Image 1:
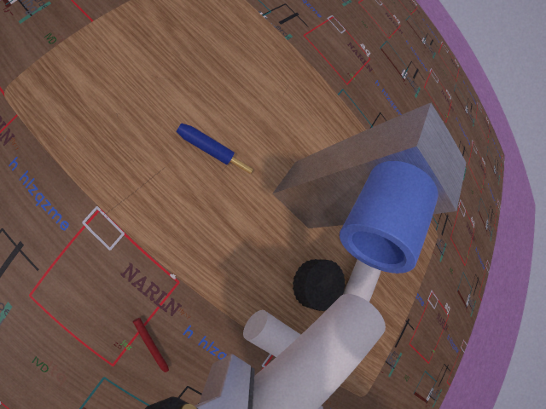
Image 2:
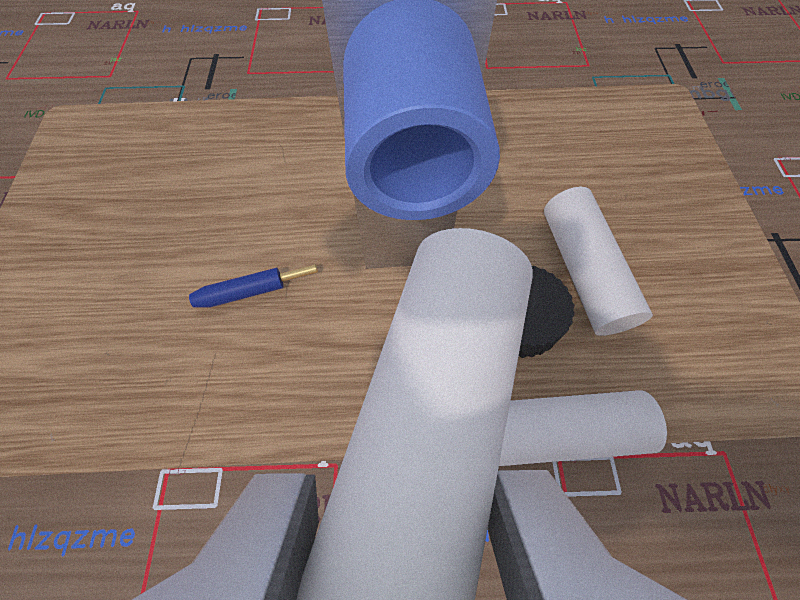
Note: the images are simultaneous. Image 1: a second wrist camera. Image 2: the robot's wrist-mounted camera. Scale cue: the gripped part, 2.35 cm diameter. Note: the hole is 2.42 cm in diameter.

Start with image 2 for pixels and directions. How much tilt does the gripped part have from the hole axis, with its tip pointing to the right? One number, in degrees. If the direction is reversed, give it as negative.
20.1
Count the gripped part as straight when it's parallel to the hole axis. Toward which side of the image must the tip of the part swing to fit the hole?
Left
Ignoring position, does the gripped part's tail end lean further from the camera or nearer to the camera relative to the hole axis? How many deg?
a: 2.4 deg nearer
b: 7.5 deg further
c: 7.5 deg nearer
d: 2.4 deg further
c
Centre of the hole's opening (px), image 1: (376, 251)
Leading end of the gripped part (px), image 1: (360, 316)
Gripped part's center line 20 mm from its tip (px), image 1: (328, 351)
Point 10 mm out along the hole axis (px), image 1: (366, 271)
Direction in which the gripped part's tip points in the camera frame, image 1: [0.72, -0.45, 0.53]
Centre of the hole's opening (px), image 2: (422, 173)
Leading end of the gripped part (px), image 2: (472, 268)
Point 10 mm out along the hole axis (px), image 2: (426, 207)
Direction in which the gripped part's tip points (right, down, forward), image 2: [0.29, -0.84, 0.46]
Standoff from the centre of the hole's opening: 27 mm
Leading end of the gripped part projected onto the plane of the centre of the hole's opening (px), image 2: (455, 168)
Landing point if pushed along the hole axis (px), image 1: (386, 261)
